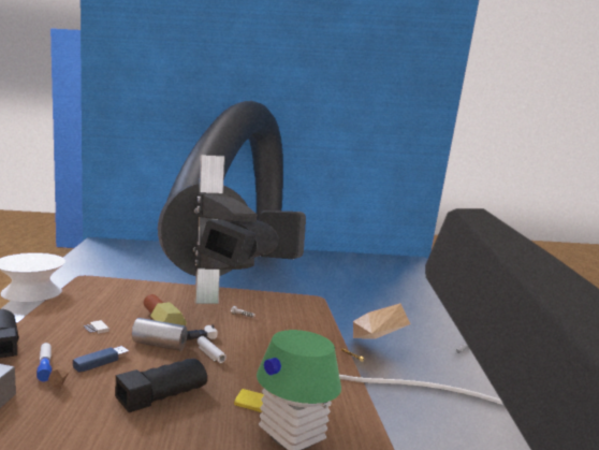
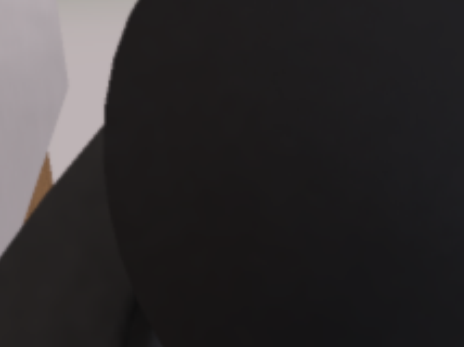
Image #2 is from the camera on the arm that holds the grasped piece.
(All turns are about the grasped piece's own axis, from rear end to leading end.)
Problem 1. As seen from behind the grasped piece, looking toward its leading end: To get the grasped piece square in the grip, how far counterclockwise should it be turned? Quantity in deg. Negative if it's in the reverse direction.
-17.2
